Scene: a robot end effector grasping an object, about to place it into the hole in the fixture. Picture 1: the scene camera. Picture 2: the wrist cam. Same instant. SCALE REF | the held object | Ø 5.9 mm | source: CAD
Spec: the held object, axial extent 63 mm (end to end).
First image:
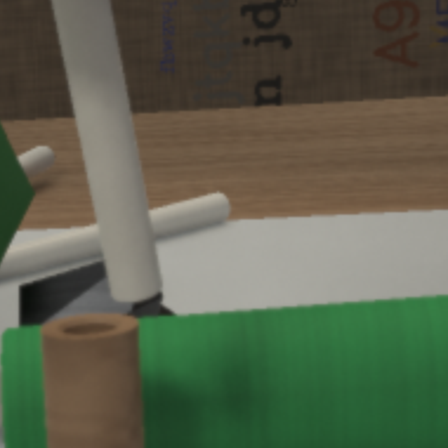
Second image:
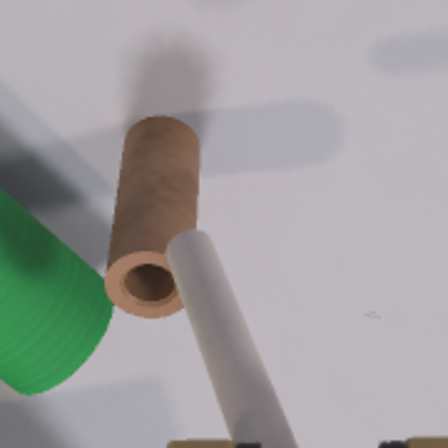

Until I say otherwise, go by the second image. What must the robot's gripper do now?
Swing the object's tail end 15° left and 4° away from the camera, pivoting on its tip. Move the object 4.7 mm left and 12.6 mm away from the camera. Then slide it straight in.
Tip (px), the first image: (137, 289)
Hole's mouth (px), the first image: (89, 325)
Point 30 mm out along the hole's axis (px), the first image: (75, 74)
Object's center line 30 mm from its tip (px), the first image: (89, 43)
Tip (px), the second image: (190, 249)
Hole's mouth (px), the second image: (149, 286)
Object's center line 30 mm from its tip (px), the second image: (258, 428)
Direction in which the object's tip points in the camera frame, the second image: [-0.27, -0.67, 0.69]
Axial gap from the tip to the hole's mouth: 7.0 mm
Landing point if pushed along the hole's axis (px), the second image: (192, 213)
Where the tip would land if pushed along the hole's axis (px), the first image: (139, 348)

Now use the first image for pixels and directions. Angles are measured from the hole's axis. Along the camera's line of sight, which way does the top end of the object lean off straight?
Toward the camera

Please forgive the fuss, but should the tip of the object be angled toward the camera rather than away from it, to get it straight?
Yes
